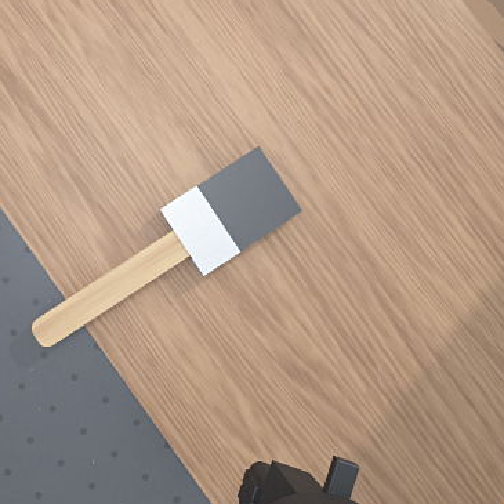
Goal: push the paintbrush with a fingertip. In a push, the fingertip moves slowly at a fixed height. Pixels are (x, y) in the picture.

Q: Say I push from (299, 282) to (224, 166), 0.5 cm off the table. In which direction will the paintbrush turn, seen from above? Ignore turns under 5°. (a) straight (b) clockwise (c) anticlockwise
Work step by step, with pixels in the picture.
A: In the picture, it goes mostly up.
The center of mass is at (183, 241).
The push's line passes right of the center of mass.
Pushing up, right of the center of mass, turns it counterclockwise.
Answer: c
